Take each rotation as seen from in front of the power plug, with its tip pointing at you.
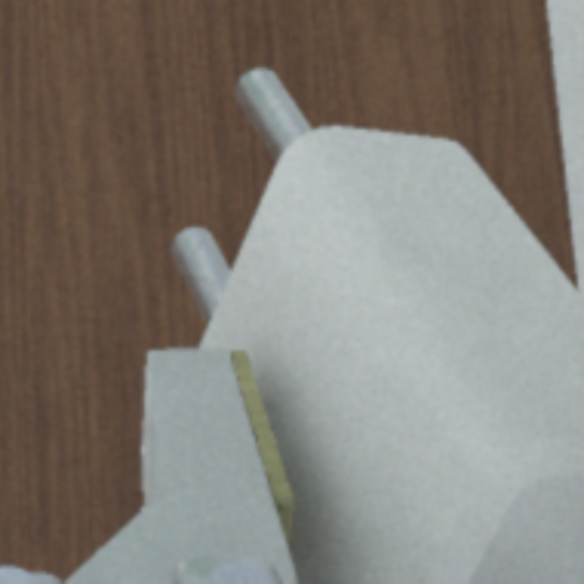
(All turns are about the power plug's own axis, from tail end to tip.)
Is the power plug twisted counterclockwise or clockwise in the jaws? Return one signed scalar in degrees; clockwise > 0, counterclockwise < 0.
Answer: -16.1
